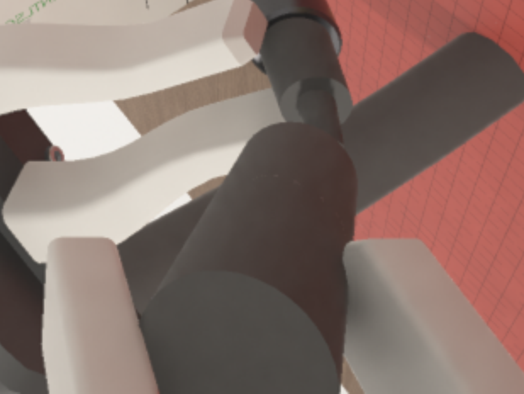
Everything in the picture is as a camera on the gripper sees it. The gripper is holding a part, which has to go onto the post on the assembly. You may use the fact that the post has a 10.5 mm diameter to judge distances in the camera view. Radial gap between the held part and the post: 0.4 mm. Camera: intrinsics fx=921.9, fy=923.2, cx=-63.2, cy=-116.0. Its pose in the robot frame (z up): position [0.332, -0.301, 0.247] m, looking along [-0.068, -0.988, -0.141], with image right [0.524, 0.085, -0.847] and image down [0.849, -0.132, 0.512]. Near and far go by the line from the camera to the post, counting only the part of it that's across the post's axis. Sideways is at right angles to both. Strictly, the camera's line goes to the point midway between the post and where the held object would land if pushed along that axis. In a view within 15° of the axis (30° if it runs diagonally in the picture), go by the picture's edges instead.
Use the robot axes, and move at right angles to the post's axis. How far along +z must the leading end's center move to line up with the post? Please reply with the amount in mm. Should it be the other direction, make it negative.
-4.4
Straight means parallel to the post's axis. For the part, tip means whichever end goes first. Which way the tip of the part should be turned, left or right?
It should be turned to the left.
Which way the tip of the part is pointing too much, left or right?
It points too much to the right.
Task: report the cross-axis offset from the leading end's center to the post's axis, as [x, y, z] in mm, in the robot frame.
[3.1, 1.2, -4.4]
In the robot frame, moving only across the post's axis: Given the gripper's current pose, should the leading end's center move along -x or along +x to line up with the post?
+x
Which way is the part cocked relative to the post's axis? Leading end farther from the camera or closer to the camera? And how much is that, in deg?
30.3° farther
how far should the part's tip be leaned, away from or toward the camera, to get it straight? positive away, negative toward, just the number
-30.3°
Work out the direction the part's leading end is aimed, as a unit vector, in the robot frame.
[0.20, -0.86, -0.48]
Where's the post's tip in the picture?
(331, 150)
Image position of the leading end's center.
(296, 178)
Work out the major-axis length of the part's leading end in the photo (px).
125
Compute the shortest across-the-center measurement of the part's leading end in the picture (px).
108
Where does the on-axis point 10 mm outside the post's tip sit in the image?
(351, 207)
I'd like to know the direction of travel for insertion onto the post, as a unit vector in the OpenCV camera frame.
[0.15, -0.42, 0.90]
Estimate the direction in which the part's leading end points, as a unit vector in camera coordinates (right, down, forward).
[0.43, 0.04, 0.90]
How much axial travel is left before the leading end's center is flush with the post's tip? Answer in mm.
5.7 mm
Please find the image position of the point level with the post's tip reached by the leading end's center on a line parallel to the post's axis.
(287, 147)
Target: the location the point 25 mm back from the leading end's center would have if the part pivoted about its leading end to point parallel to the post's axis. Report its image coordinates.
(347, 354)
